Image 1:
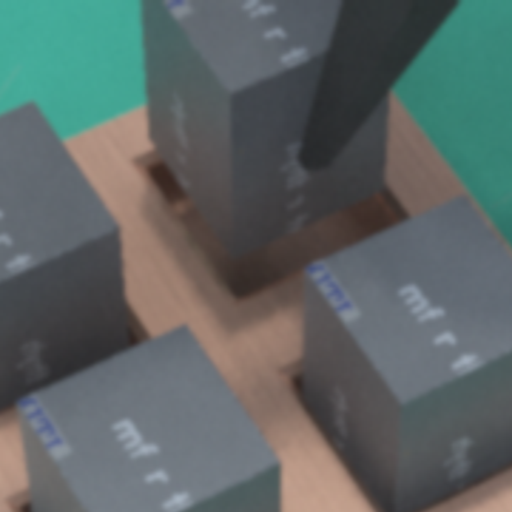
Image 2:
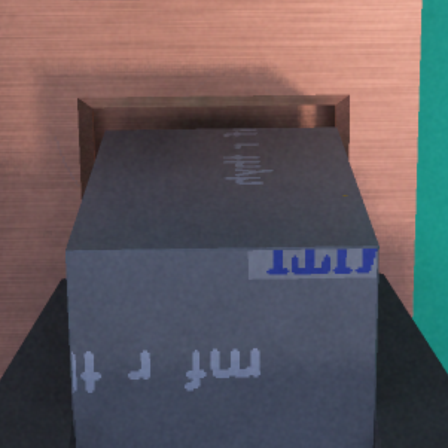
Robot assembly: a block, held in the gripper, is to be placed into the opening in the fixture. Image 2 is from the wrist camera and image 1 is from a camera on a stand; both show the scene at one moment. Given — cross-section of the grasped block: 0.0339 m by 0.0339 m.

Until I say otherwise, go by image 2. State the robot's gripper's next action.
It's lined up and straight, so guide it straight in.
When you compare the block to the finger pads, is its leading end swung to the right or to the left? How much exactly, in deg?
0 degrees
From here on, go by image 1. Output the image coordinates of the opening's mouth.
(271, 190)
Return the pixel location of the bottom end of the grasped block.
(266, 164)
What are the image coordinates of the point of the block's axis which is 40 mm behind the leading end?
(265, 25)
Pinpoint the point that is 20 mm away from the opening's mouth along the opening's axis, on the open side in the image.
(271, 125)
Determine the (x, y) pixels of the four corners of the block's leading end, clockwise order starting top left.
(148, 139), (297, 73), (384, 190), (233, 260)
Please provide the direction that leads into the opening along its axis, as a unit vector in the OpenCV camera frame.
[-0.02, 0.47, 0.88]
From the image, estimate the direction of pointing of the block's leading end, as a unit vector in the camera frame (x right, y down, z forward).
[-0.02, 0.47, 0.88]
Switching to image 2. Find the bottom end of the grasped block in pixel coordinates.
(222, 237)
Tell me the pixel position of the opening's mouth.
(215, 224)
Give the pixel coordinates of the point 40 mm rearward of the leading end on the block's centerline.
(224, 357)
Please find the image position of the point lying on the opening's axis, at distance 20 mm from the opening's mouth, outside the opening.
(215, 274)
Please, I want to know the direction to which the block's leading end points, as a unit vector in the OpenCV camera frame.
[-0.03, -0.24, 0.97]
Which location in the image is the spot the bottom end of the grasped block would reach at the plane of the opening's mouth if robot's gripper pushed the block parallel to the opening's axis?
(222, 220)
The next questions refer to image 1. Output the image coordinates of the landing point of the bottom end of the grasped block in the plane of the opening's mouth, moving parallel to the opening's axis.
(266, 188)
